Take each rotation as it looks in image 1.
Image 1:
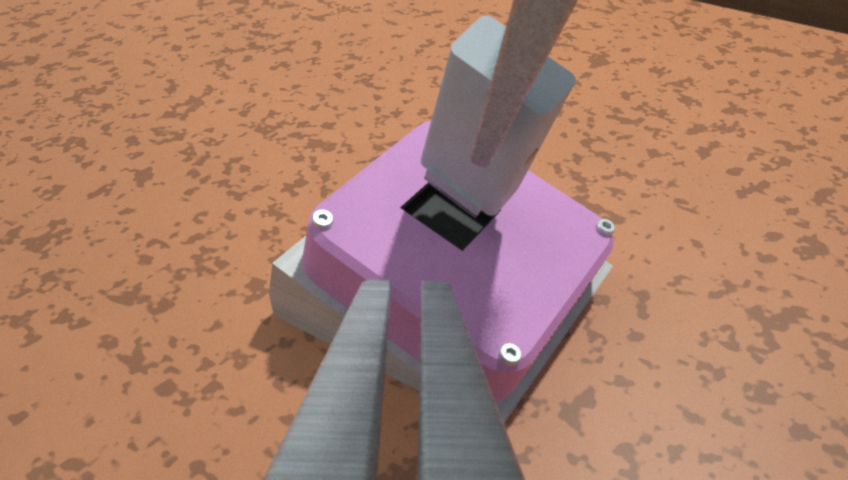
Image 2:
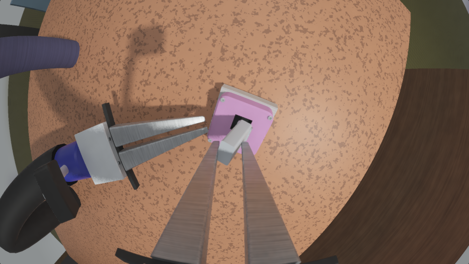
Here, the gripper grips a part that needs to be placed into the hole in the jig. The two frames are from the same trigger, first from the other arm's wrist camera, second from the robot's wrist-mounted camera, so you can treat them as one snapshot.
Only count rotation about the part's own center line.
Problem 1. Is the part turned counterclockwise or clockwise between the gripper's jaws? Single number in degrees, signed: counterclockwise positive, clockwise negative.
-18
